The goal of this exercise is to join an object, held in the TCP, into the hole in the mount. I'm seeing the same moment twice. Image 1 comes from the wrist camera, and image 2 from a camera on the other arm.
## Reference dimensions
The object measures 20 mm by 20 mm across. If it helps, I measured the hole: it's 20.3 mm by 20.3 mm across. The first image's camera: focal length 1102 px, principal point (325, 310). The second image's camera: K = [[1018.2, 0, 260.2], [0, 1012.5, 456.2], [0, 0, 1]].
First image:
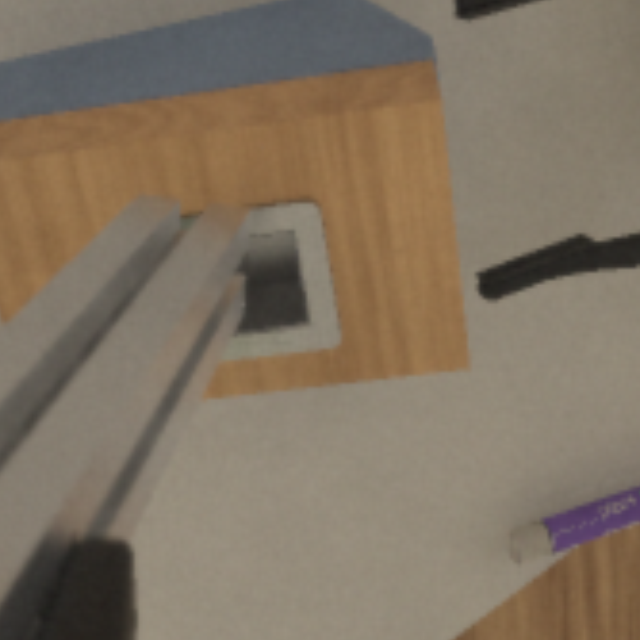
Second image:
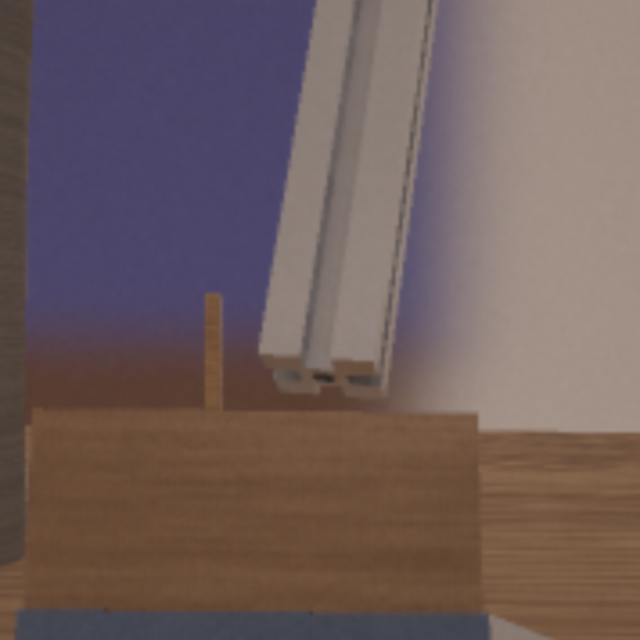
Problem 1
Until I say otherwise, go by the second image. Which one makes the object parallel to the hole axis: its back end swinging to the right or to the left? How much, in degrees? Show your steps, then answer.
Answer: Tip at (324, 377)
50 mm back along its center line: (360, 132)
If it were straight, that would be at (323, 120)
The difference has a component of 38.1 px to the right
At about 5.29 px/mm, that's 38.1 / 5.29 = 7.2 mm
Its back end leans asin(7.2 / 50) = 8° that way, so its tip points to the left
Final answer: Left, 8 degrees
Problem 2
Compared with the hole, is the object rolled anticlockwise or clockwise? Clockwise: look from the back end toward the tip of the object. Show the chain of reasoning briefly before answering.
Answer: Across its tip, its midline runs from (270, 373) to (379, 381)
Matched to the hole, that would run from (268, 369) to (379, 386)
So it's rolled about 14° clockwise
Final answer: Clockwise
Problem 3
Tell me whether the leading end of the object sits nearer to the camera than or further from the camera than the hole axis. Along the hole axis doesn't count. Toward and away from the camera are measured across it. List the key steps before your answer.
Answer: The second image: tip at (324, 377), hole at (237, 452)
The first image: tip at (192, 254), hole at (249, 286)
Let g be the gap along the axis, d the offset away from the second image's camera, and s the offset to the right in the second image
s ≈ 15.1 mm
In the second image it looks 13.7 mm out along the axis: 0.98 g - 0.18 d + 0.01 s = 13.7
In the first image it looks -11.0 mm across the axis (right is positive): -0.95 d - 0.31 s = -11.0
Solving: g = 15.0 mm, d = 6.7 mm
Final answer: Further
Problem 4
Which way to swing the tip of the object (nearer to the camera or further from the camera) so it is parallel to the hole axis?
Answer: Further
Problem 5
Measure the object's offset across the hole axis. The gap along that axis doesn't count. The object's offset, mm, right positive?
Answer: 15.1 mm
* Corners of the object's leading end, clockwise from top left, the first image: (139, 193), (251, 207), (243, 313), (135, 299)
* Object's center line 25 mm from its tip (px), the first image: (157, 303)
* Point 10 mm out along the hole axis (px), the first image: (244, 311)
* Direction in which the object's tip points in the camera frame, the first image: [0.11, -0.36, 0.93]
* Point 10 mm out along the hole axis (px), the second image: (238, 395)
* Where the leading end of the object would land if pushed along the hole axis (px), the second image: (324, 459)
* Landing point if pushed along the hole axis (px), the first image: (202, 220)
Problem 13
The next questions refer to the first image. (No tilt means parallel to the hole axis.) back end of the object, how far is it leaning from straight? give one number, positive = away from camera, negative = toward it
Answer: -6°
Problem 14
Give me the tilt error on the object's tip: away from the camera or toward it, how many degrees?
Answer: Away from the camera, 6°
